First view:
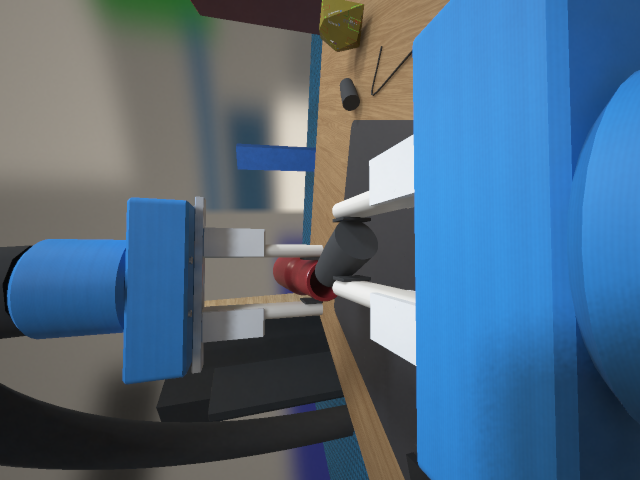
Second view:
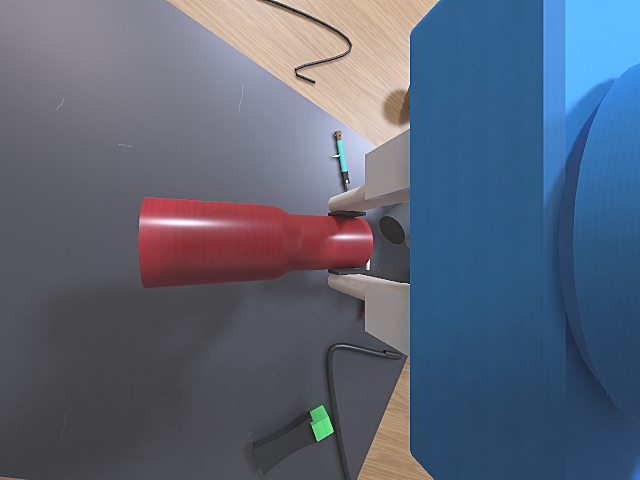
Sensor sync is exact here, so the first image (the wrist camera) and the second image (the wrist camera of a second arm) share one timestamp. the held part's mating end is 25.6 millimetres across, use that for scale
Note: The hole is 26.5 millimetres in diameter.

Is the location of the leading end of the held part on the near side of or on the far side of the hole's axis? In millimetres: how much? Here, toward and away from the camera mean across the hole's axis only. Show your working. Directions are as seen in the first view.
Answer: The first view: tip at x=329, y=272, hole at x=326, y=280
The second view: tip at x=391, y=230, hole at x=358, y=242
Let g be the gap along the axis, d the offset away from the first view's camera, and s the offset downward in the first view
s ≈ -6.2 mm
In the first view it looks 0.7 mm out along the axis: 0.39 g + 0.92 d + 0.04 s = 0.7
In the second view it looks 21.9 mm out along the axis: 0.83 g - 0.54 d + 0.14 s = 21.9
Solving: g = 22.0 mm, d = -8.3 mm
Answer: near side, 8.3 mm

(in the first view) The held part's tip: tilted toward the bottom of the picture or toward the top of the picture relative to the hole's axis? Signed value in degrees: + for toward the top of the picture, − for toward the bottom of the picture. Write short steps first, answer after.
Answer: Tip at x=329, y=272
30 mm back along its center line: x=347, y=250
If it were straight, that would be at x=349, y=277
The difference has a component of 25.1 px toward the top of the picture
At about 1.67 px/mm, that's 25.1 / 1.67 = 15.0 mm
Its rear end leans asin(15.0 / 30) = 30° that way, so its tip points toward the bottom of the picture
Answer: -30
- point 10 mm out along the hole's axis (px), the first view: x=331, y=282
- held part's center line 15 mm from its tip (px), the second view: x=406, y=219
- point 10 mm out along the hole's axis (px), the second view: x=370, y=242
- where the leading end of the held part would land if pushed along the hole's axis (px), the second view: x=364, y=229
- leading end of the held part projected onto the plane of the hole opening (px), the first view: x=318, y=270
